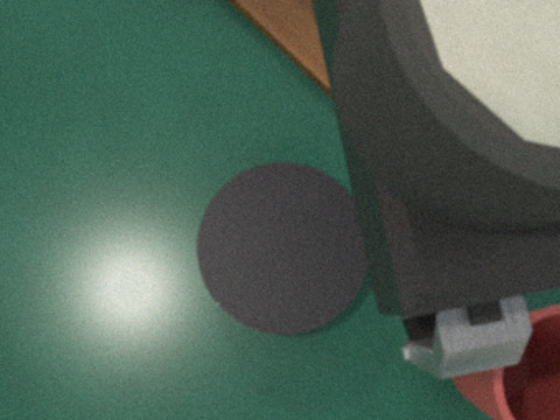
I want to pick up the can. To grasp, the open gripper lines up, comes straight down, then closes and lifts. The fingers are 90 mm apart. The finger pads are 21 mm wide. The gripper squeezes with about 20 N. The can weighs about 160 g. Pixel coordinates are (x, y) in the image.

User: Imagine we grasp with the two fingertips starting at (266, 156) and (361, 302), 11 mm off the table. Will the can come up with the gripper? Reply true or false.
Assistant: true
